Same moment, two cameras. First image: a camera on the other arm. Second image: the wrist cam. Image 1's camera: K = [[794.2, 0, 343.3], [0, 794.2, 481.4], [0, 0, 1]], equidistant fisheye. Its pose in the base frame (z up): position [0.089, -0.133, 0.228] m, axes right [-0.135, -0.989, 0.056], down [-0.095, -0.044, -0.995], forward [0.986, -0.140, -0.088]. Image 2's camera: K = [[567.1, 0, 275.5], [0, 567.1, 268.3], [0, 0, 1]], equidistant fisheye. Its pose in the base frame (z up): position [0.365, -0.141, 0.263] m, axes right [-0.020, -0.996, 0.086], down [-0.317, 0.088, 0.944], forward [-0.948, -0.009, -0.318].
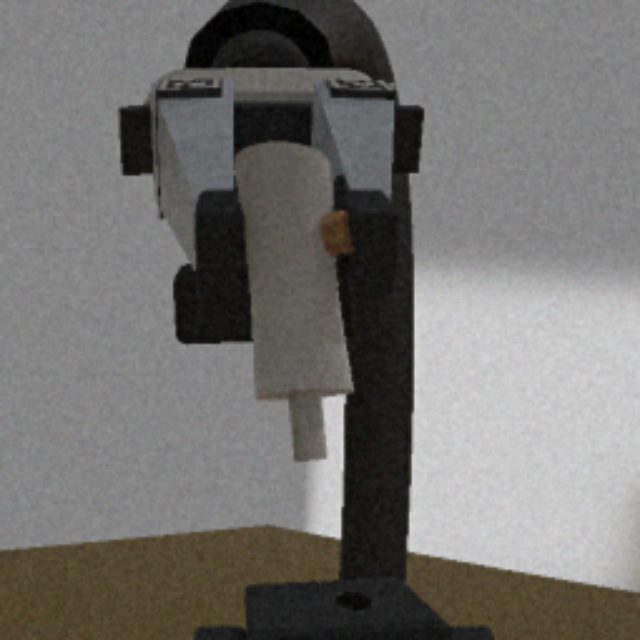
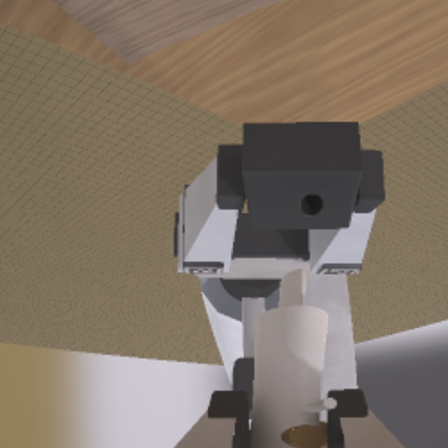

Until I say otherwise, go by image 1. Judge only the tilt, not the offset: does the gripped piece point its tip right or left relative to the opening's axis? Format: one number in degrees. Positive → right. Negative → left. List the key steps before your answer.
Tip at (311, 460)
50 mm back along its center line: (285, 188)
If it were straight, that would be at (304, 183)
The difference has a component of 20.0 px left
At about 5.52 px/mm, that's 20.0 / 5.52 = 3.6 mm
Its rear end leans asin(3.6 / 50) = 4° that way, so its tip points right
Answer: 4
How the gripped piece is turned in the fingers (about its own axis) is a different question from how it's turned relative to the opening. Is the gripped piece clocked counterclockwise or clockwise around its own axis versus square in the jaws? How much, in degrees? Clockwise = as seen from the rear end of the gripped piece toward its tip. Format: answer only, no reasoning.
26 degrees clockwise
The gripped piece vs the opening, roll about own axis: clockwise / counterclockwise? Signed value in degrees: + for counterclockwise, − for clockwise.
-25
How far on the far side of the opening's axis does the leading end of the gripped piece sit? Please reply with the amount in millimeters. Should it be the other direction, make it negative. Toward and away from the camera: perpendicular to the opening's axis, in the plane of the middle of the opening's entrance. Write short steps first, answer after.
Image 1: tip at (311, 460), opening at (353, 599)
Image 2: tip at (293, 276), opening at (311, 205)
Let g be the gap along the axis, d the offset away from image 1's camera, and s the offset to the right in image 1
s ≈ -6.6 mm
In image 1 it looks 24.6 mm out along the axis: 0.97 g + 0.23 d + 0.01 s = 24.6
In image 2 it looks 17.7 mm out along the axis: 0.9 g - 0.43 d + 0.07 s = 17.7
Solving: g = 23.7 mm, d = 7.3 mm
Answer: 7.3
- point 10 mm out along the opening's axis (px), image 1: (352, 542)
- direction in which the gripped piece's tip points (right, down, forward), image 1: [0.10, 0.99, 0.04]
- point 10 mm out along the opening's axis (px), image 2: (312, 238)
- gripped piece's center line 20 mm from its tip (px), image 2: (288, 352)
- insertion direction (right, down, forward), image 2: [0.00, -0.94, 0.34]
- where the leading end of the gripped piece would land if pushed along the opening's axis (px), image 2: (291, 193)
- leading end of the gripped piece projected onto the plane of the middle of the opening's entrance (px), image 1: (315, 592)
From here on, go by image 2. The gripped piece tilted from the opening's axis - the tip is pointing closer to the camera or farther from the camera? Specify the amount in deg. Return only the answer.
3 degrees farther
